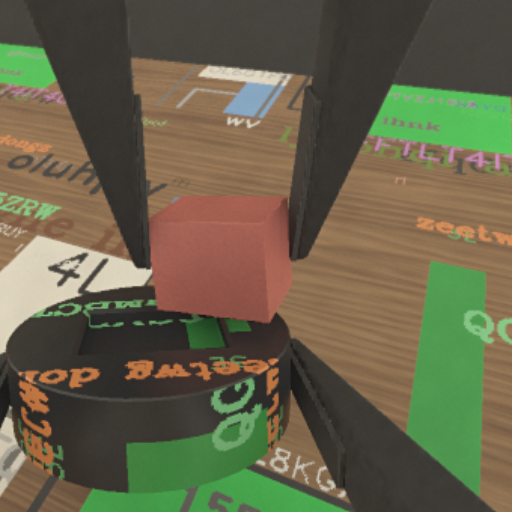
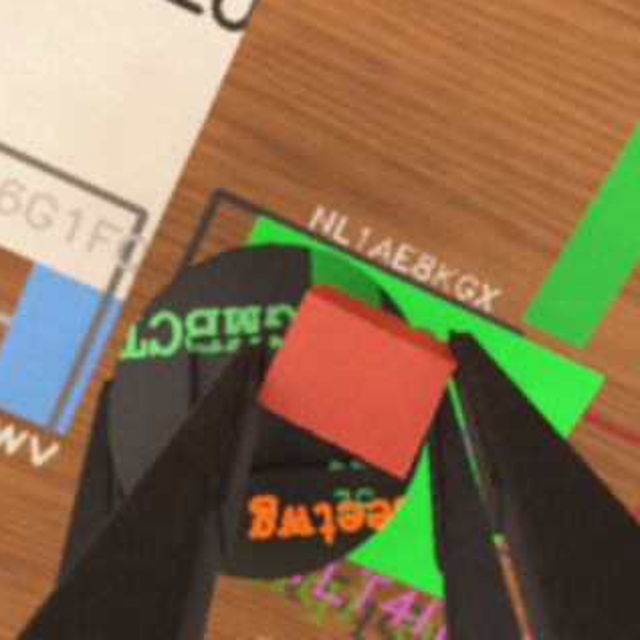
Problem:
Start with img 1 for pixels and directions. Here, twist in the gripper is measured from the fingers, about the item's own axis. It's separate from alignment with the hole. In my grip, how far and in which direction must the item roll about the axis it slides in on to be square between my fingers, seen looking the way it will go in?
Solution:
29° counterclockwise
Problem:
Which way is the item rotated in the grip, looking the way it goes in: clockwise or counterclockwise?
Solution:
clockwise
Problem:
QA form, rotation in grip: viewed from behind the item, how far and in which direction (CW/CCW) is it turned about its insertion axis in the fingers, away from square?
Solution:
29° CW
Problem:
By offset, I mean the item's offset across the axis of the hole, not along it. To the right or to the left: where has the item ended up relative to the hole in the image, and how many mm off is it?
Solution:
To the right, 15.6 mm
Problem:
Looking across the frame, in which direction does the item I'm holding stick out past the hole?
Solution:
To the right.
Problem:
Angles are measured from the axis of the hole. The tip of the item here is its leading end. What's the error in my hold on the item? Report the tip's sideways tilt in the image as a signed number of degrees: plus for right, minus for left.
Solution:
5°
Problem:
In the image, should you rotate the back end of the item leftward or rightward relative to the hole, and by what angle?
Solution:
Rightward, 5°
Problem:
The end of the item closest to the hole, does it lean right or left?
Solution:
It leans right.
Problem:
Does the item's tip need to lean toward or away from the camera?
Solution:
It needs to lean toward the camera.
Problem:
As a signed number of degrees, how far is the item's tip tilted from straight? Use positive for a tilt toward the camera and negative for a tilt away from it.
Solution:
-7°
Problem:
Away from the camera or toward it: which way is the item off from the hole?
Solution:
away
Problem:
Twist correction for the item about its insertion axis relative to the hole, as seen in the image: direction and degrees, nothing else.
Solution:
counterclockwise 29°
